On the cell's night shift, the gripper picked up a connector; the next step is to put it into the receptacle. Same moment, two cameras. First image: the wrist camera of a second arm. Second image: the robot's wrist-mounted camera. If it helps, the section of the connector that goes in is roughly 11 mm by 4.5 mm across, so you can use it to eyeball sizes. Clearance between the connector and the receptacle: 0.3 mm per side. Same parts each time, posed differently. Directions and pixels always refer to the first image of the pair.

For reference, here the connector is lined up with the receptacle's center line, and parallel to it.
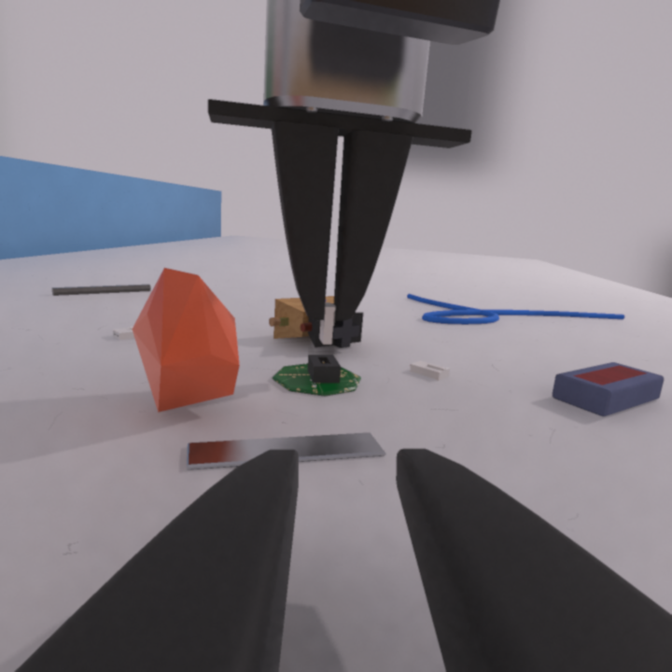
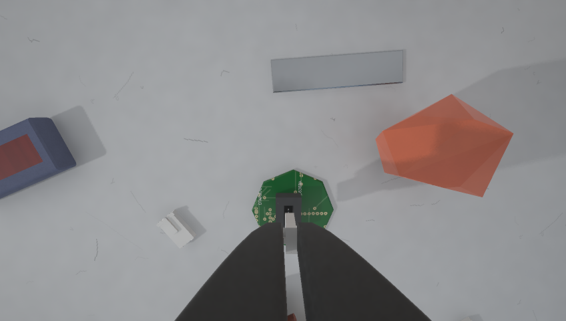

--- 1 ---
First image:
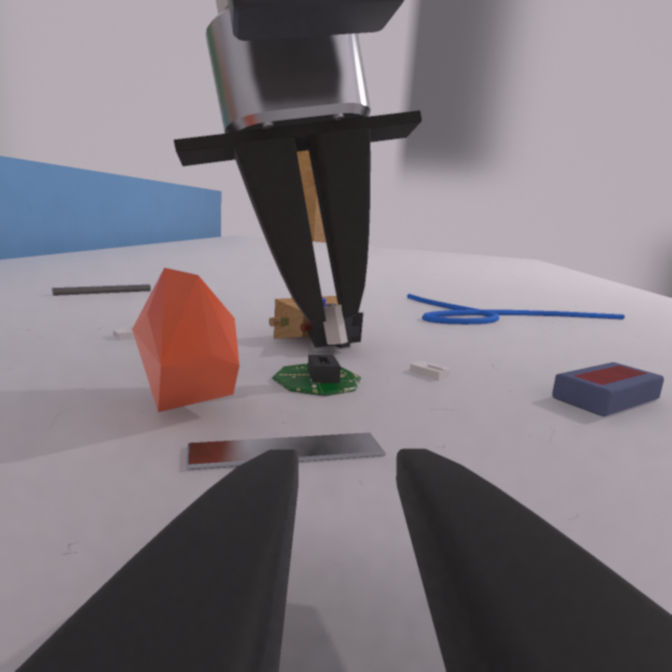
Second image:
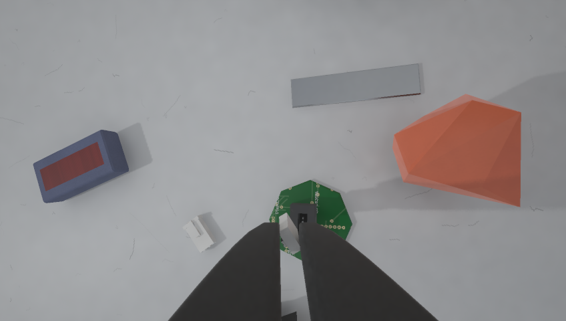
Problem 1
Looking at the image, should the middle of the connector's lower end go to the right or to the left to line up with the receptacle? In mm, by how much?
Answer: left, 6.4 mm
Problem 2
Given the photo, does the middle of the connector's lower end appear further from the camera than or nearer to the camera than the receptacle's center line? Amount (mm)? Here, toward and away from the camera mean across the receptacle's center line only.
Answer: nearer, 0.9 mm
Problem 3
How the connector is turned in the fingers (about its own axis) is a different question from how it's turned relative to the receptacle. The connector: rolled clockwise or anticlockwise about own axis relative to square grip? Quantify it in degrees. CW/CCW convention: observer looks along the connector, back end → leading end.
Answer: anticlockwise, 31°

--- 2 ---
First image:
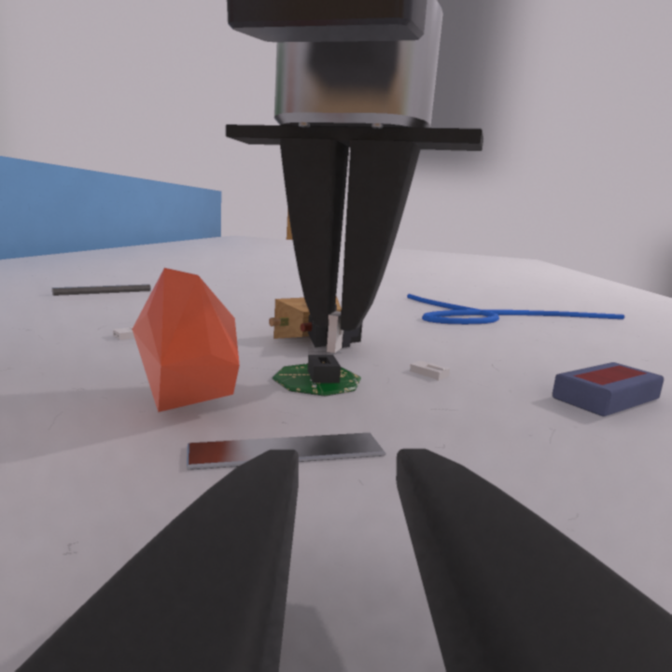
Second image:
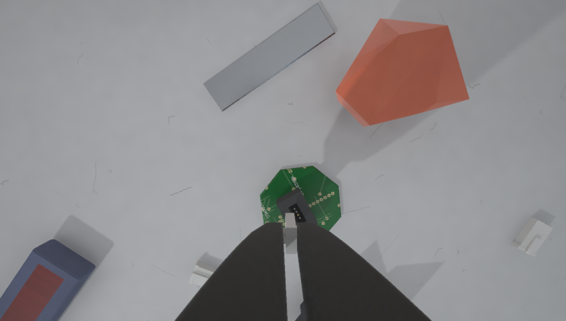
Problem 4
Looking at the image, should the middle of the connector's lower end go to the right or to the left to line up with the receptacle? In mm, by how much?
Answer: left, 4.9 mm
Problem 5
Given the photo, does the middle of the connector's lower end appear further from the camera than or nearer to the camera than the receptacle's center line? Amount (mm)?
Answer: further, 0.9 mm
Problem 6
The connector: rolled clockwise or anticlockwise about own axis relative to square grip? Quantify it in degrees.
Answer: 0°
